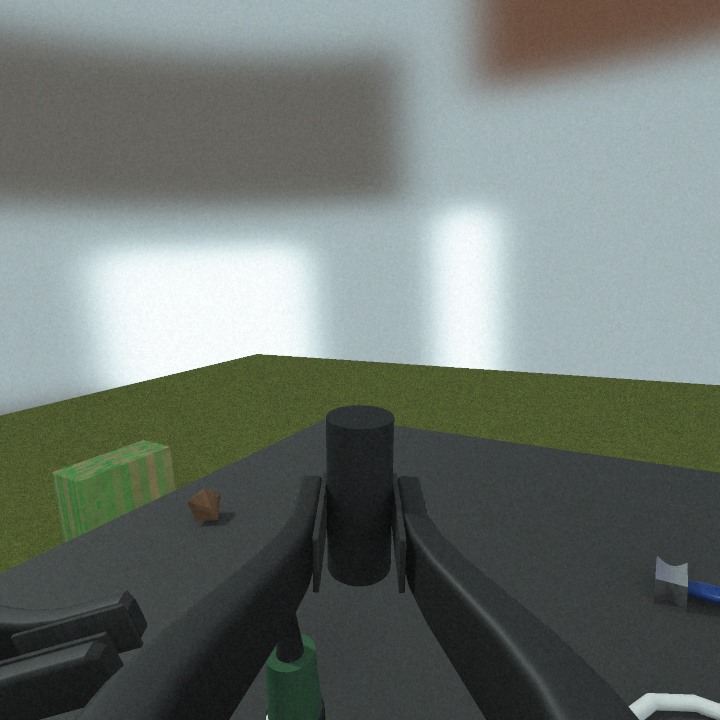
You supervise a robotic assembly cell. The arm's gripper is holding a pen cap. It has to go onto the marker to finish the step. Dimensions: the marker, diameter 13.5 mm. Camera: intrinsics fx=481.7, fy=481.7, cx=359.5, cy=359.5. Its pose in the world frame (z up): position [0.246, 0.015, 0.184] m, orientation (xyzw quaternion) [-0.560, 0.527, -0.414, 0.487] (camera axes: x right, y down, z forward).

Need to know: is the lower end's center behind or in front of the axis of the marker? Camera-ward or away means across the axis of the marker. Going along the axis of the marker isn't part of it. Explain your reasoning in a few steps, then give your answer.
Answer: Lower end at (359, 565), marker at (286, 612)
Gap along the axis ≈ 5.8 mm
Pushed straight on, it lands at (360, 586)
Its miss has a component of 17.3 px away from the viewer
Scale that way ≈ 2.68 px/mm
Offset = 17.3 / 2.68 = 6.5 mm
Answer: behind
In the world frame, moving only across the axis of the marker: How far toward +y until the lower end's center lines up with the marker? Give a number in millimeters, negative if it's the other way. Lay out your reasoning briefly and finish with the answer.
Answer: Move to the right ≈ -18.4 mm, along [0.22, -0.98, 0.00]
Move away from the viewer ≈ -6.4 mm, along [0.98, 0.22, 0.00]
y: -18.4 × -0.98 + -6.4 × 0.22 = 16.6 mm
Answer: 16.6
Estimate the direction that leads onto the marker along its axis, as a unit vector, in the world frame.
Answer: [0.00, 0.00, -1.00]
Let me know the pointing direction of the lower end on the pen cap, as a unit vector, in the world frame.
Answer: [0.05, 0.06, -1.00]
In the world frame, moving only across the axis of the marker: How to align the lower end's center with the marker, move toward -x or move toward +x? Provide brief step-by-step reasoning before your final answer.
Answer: Move to the right ≈ -18.4 mm, along [0.22, -0.98, 0.00]
Move away from the viewer ≈ -6.4 mm, along [0.98, 0.22, 0.00]
x: -18.4 × 0.22 + -6.4 × 0.98 = -10.3 mm
Answer: -x
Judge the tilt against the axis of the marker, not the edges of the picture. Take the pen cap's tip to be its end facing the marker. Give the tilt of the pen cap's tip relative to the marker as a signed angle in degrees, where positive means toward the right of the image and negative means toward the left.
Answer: -3°
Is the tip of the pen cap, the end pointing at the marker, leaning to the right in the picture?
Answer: No
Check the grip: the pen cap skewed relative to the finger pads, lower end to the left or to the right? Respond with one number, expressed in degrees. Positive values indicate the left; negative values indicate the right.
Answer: 0
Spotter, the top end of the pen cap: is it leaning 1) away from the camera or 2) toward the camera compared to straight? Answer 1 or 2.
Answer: 2
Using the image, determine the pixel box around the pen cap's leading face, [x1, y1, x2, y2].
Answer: [327, 546, 390, 587]
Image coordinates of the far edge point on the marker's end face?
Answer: (287, 606)
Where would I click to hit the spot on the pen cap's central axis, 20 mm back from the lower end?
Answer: (359, 493)
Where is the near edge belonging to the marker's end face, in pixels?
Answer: (286, 618)
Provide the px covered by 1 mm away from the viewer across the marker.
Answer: 2.9
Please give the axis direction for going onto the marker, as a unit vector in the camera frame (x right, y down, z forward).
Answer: [0.05, 0.98, 0.18]
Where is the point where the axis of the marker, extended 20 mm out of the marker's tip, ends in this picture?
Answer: (280, 535)
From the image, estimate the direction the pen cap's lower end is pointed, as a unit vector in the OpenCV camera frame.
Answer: [-0.01, 0.97, 0.24]
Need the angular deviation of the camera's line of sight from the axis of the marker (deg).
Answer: 53
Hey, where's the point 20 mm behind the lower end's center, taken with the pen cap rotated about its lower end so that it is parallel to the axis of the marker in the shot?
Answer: (355, 491)
